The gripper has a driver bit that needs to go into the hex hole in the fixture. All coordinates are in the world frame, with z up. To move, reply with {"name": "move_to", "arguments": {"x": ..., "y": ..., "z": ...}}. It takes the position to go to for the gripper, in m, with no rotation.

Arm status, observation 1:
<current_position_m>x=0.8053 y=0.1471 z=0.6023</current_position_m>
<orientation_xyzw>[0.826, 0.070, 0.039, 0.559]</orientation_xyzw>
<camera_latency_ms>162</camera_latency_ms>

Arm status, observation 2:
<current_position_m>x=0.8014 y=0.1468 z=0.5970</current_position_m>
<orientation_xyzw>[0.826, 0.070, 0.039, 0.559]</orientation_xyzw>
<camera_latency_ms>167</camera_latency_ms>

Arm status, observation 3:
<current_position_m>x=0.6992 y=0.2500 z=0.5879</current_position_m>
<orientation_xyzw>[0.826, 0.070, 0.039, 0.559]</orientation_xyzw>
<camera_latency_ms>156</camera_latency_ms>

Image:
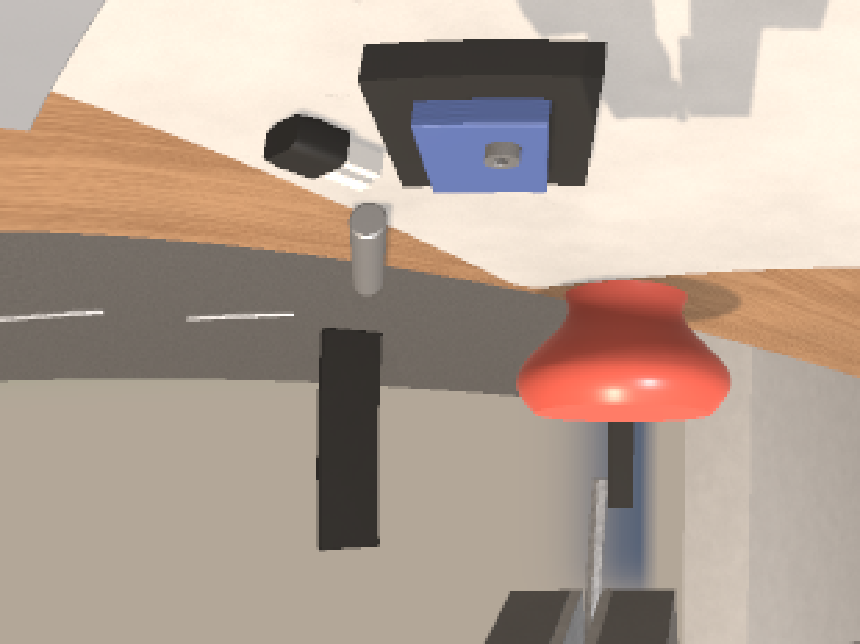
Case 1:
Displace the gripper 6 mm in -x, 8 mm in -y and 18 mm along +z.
{"name": "move_to", "arguments": {"x": 0.6932, "y": 0.2420, "z": 0.6059}}
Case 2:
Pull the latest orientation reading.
[0.826, 0.070, 0.039, 0.559]
